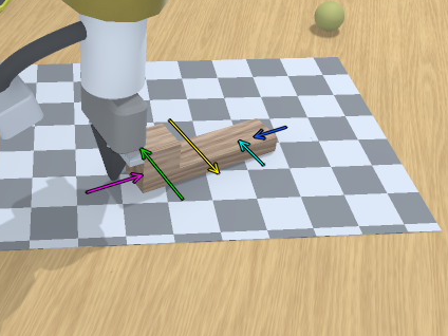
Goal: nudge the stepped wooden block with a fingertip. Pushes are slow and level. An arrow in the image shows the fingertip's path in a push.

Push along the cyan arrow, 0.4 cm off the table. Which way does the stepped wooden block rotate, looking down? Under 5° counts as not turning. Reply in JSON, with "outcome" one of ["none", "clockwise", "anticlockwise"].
{"outcome": "anticlockwise"}
